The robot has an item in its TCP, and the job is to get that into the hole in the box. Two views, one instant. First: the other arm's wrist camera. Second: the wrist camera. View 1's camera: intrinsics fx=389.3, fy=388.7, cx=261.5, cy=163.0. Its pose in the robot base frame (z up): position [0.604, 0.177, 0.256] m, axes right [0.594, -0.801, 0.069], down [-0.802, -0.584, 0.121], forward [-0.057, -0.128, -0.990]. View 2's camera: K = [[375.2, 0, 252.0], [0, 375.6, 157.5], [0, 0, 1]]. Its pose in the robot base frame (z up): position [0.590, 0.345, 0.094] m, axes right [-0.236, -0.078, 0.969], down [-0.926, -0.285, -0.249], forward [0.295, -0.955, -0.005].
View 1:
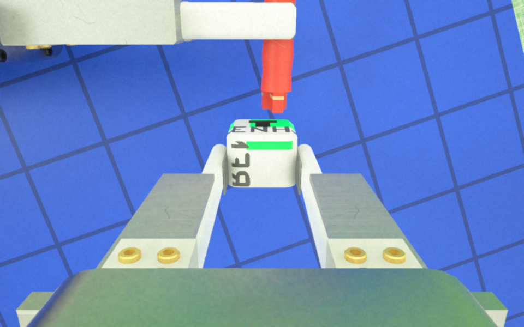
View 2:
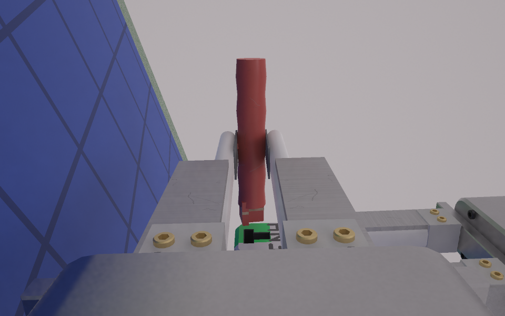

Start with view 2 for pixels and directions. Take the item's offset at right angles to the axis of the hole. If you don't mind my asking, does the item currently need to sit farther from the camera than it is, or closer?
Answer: closer
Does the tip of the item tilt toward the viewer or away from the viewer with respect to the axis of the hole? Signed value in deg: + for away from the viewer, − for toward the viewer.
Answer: -1.7
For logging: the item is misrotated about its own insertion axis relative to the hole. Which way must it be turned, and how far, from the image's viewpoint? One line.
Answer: clockwise 9.0 degrees
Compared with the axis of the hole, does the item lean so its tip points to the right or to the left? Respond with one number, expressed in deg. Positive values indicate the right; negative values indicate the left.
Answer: -1.2
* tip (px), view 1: (275, 110)
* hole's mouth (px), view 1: (262, 123)
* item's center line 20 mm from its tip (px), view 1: (277, 63)
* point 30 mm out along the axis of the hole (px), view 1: (262, 52)
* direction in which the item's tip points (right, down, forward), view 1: [-0.03, 0.94, 0.35]
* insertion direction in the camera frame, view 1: [0.00, 0.94, 0.33]
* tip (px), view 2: (251, 220)
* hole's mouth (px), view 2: (256, 235)
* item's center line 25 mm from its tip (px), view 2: (251, 171)
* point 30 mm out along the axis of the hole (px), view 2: (255, 177)
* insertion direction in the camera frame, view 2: [0.02, 0.94, 0.34]
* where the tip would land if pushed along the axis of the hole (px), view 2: (252, 229)
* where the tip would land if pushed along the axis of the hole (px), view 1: (275, 122)
